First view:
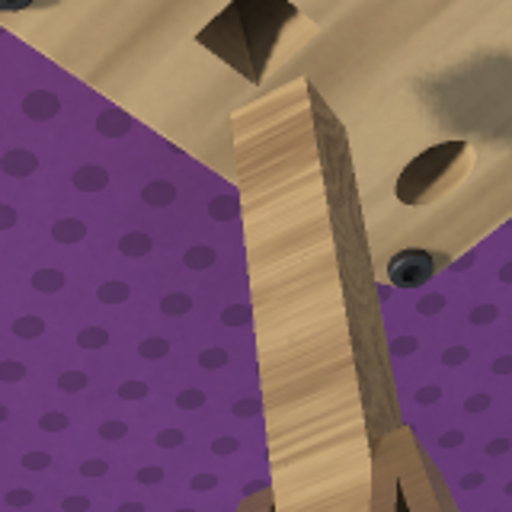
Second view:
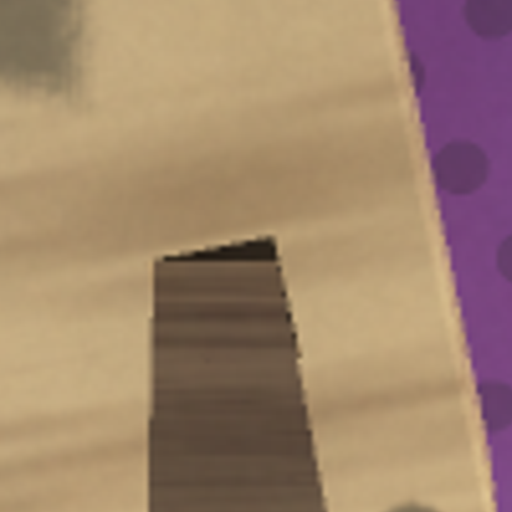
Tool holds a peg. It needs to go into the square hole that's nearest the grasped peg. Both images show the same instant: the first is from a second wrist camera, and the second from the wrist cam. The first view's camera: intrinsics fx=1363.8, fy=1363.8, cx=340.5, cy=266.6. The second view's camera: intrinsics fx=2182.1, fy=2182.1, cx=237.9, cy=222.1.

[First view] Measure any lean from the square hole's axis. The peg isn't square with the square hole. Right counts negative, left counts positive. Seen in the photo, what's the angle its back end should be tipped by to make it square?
-5°
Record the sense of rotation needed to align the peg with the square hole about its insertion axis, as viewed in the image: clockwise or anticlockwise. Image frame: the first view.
anticlockwise
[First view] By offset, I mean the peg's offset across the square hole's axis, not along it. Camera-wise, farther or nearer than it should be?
Farther
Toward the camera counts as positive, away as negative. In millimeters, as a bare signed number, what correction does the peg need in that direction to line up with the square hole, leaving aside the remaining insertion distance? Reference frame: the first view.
3.3
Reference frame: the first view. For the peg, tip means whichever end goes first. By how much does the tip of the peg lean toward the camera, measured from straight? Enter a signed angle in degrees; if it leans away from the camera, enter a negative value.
4°
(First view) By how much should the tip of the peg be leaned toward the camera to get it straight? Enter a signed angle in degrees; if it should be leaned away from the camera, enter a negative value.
-4°
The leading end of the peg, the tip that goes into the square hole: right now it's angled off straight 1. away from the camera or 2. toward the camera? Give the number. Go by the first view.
2
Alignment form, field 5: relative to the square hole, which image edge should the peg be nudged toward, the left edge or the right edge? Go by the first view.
Left edge
